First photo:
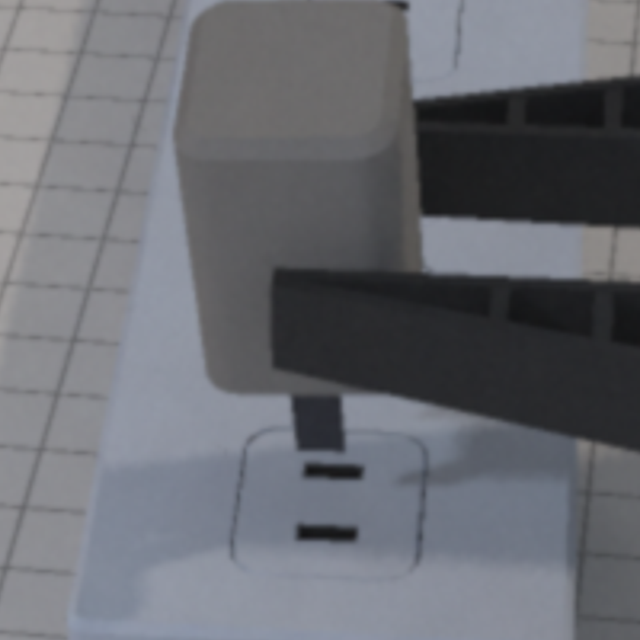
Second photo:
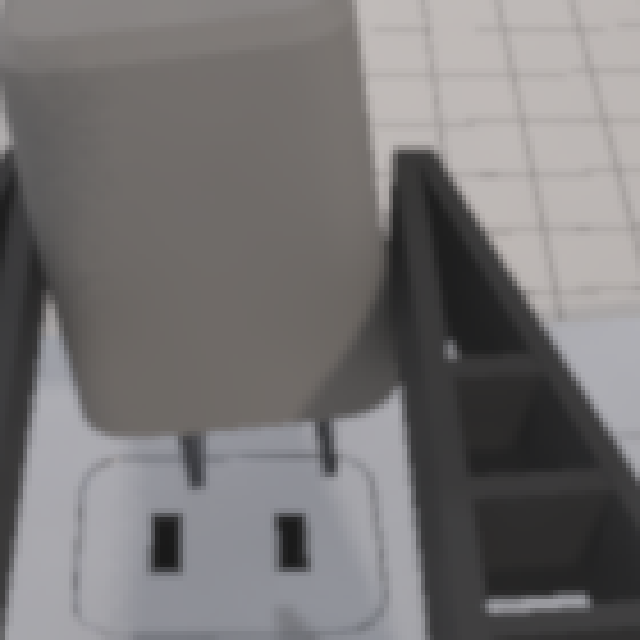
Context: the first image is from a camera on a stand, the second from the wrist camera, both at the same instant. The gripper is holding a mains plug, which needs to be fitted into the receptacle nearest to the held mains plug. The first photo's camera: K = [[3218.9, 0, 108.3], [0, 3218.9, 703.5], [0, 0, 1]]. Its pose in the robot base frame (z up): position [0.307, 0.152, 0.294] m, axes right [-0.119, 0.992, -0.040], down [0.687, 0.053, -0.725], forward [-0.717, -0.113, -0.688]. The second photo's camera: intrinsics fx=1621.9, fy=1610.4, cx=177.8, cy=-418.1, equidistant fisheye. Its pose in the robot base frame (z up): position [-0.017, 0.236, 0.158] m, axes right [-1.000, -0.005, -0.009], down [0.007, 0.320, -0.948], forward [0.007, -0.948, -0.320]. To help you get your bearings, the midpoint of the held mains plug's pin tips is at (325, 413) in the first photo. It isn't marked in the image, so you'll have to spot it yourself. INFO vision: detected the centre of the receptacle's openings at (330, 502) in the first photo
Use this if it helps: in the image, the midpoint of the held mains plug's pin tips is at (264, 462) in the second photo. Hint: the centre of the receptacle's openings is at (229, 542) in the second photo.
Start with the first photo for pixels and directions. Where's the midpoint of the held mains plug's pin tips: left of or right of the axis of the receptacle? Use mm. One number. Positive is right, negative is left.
-0.7
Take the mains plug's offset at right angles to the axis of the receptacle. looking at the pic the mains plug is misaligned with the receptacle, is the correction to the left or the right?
to the right
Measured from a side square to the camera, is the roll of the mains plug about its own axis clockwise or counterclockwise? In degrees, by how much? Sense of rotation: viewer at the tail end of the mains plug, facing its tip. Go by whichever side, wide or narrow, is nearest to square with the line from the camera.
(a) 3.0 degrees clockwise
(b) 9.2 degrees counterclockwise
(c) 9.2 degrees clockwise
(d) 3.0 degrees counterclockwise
c
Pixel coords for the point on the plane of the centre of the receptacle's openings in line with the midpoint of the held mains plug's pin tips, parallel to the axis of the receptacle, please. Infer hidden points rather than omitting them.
(325, 486)
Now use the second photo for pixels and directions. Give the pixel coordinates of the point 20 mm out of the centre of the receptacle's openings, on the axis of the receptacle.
(231, 419)
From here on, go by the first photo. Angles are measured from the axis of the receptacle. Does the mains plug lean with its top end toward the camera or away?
toward
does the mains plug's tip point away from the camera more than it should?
yes
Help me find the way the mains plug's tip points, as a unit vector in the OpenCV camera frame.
[0.12, 0.62, 0.77]
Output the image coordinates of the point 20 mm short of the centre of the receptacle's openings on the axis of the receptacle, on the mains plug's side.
(331, 381)
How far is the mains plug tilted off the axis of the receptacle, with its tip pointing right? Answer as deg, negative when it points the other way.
4.4
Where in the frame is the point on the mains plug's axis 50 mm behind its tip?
(295, 121)
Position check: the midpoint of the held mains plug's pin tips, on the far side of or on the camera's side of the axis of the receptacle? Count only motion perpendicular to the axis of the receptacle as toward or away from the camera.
Far side
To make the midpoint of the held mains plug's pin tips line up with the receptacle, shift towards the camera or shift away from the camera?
Towards
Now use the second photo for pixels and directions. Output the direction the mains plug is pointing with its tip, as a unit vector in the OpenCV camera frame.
[0.15, 0.96, 0.25]
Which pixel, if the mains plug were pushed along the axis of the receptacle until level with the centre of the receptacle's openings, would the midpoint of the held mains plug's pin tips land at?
(261, 535)
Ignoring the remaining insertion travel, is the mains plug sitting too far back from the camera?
Yes.
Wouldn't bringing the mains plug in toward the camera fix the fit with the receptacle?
Yes
